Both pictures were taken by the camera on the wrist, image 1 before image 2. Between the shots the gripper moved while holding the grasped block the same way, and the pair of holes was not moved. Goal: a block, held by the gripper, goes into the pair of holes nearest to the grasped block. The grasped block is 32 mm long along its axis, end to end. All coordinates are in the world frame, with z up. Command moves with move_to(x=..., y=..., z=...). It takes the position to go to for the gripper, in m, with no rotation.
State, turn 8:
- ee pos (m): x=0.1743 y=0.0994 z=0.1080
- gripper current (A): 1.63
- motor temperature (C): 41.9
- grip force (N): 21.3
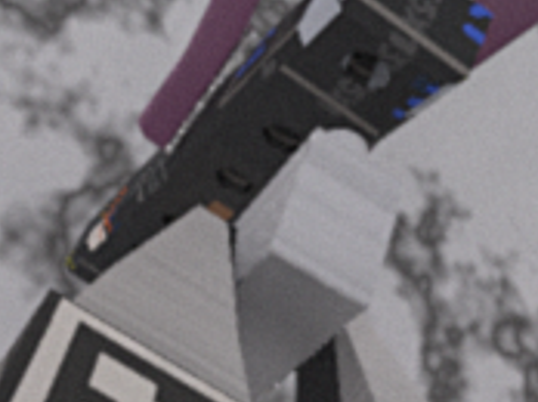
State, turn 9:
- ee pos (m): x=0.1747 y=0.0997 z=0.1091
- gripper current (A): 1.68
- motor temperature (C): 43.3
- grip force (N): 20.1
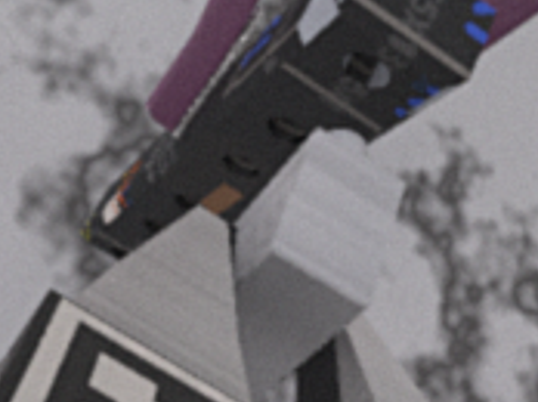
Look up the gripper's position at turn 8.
x=0.1743 y=0.0994 z=0.1080
